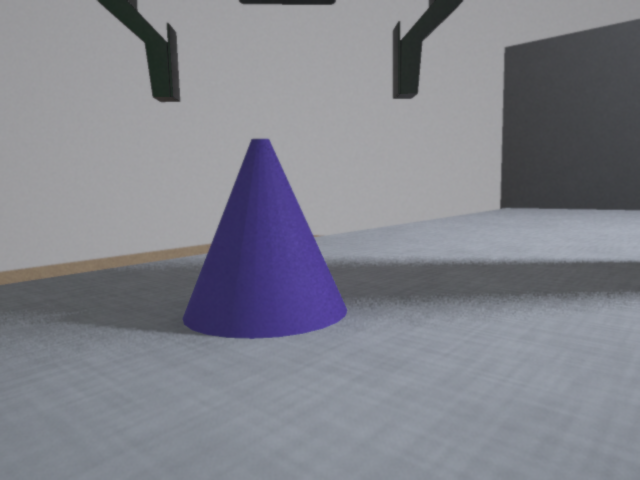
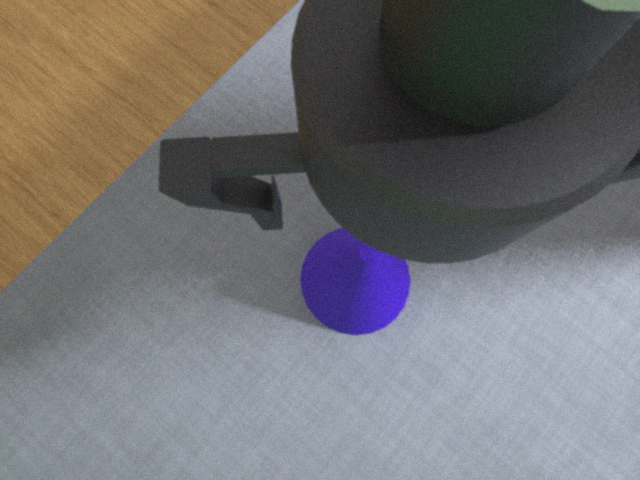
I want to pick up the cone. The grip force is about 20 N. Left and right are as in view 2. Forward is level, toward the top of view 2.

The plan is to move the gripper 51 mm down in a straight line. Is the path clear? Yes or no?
Yes
